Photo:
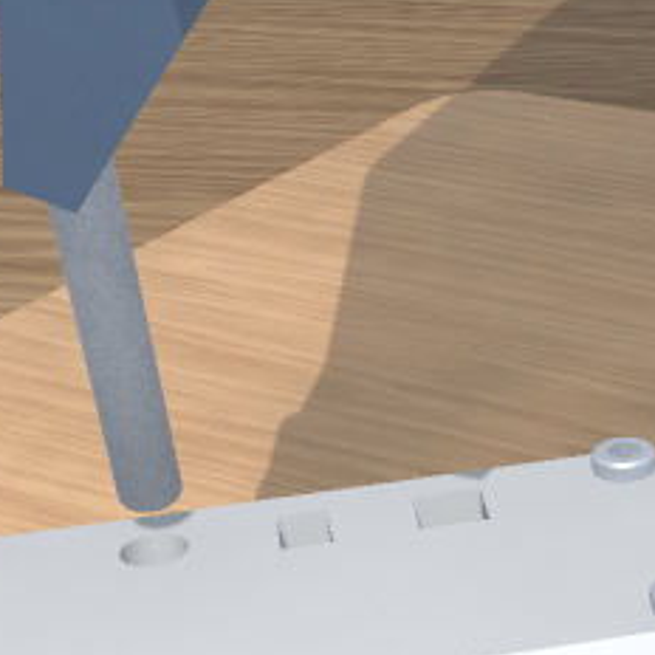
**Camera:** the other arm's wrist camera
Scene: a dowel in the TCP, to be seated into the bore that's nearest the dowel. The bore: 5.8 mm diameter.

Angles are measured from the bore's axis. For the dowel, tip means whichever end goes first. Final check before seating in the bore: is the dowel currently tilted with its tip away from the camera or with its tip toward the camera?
It is tilted with its tip 19° away from the camera.
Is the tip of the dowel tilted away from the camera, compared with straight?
Yes
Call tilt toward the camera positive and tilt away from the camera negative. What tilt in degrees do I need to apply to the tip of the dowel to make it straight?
+19°
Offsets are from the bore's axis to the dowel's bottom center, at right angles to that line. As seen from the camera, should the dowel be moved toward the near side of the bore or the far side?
near
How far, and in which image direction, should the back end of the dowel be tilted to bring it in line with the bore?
2° to the right
